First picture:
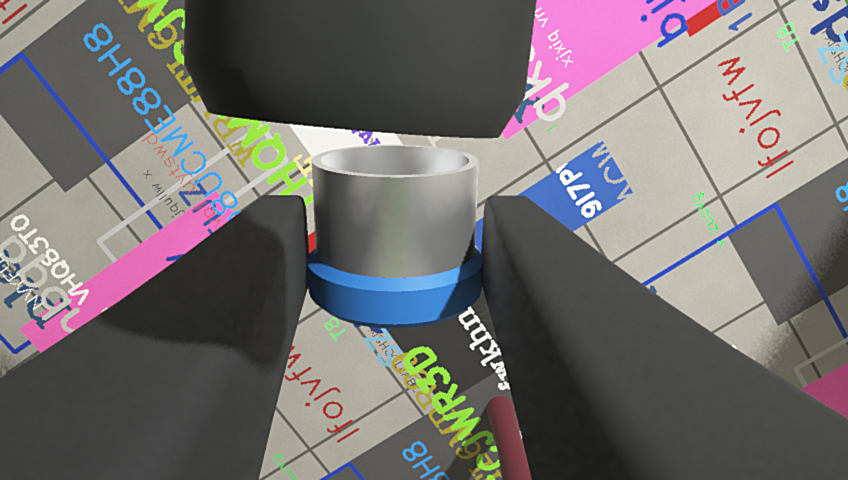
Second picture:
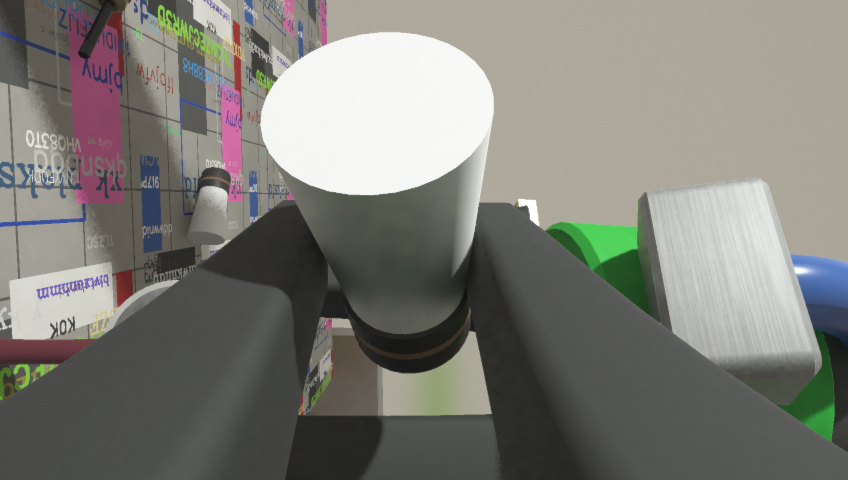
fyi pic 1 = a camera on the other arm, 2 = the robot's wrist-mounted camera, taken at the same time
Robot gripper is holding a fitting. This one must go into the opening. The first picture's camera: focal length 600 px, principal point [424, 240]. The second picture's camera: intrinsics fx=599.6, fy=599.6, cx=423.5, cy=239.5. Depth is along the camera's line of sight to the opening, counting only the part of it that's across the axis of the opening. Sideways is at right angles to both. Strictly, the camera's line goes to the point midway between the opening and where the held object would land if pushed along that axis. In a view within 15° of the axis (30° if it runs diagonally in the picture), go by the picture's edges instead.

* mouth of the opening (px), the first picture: [395, 158]
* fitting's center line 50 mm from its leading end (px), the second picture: [384, 153]
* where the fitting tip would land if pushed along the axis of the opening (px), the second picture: [411, 347]
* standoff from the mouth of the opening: 13.0 mm
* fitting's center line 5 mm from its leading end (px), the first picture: [362, 51]
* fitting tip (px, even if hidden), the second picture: [413, 324]
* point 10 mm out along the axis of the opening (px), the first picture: [395, 96]
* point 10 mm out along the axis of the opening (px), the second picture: [150, 317]
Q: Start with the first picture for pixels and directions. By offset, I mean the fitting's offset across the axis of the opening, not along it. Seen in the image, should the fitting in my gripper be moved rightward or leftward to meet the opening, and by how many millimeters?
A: Rightward, 3.8 mm
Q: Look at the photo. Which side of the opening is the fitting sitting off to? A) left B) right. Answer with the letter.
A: A
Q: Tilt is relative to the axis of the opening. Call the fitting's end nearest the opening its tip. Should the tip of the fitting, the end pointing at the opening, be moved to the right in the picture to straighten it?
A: Yes
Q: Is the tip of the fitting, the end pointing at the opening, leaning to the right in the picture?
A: No
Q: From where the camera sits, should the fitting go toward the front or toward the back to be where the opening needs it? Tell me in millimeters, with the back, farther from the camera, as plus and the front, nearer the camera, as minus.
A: +53.4 mm
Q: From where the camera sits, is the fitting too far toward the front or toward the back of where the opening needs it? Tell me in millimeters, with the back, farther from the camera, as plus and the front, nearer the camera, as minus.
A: -53.4 mm
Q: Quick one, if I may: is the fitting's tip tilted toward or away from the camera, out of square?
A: Toward
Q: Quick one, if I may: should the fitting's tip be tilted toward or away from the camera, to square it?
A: Away
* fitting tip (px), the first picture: [357, 123]
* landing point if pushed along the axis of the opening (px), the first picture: [361, 289]
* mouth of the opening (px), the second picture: [166, 335]
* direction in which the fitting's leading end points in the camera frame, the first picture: [-0.09, 0.97, 0.22]
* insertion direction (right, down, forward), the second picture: [-0.04, 0.51, 0.86]
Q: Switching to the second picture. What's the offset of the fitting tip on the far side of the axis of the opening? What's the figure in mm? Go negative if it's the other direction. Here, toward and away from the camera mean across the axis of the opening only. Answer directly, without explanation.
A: -25.8
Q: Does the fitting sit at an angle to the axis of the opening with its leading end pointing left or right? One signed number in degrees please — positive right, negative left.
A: +3
